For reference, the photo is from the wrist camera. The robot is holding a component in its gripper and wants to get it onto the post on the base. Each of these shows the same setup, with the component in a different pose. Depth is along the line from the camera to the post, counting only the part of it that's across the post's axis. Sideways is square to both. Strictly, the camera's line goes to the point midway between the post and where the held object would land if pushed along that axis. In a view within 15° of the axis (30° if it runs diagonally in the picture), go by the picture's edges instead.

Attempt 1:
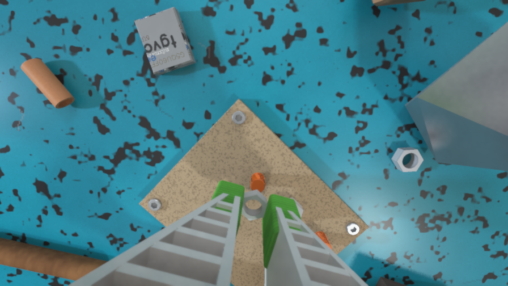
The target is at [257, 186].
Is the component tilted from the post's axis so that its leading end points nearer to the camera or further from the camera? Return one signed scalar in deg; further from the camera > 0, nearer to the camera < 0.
-3
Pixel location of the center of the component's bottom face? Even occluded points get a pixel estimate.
[253, 201]
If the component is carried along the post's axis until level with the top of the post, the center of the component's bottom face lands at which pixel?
[253, 199]

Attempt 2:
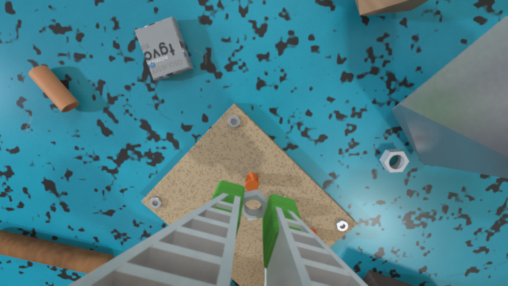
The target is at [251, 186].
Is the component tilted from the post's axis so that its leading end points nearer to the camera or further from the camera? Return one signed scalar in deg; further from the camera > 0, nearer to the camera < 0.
-2
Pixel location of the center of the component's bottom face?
[253, 201]
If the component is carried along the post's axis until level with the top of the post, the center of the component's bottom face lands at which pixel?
[253, 192]

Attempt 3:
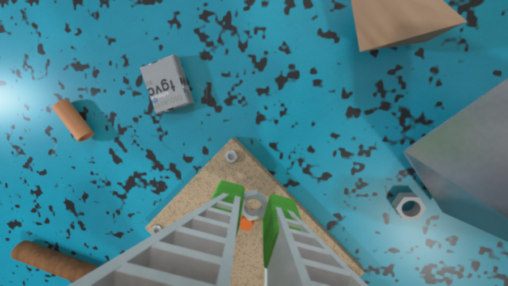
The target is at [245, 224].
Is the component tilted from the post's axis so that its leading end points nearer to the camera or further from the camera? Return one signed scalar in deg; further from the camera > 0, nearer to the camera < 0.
+4
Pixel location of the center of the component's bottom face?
[253, 202]
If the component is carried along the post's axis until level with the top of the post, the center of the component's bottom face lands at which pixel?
[254, 200]
